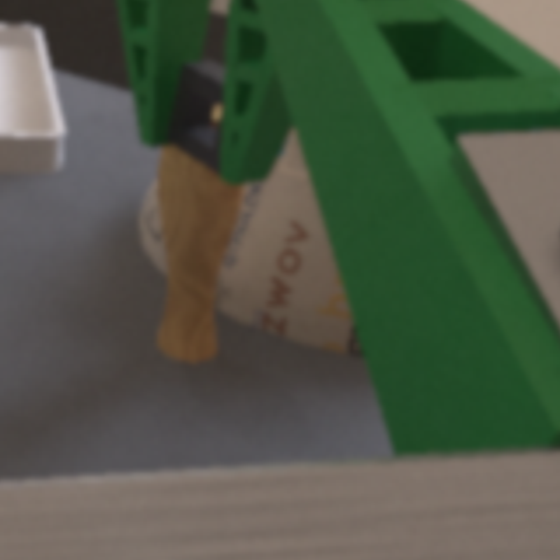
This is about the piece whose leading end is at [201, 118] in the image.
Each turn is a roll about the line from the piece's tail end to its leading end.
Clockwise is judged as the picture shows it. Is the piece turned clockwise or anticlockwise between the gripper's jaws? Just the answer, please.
Clockwise
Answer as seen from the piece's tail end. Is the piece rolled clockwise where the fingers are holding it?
No
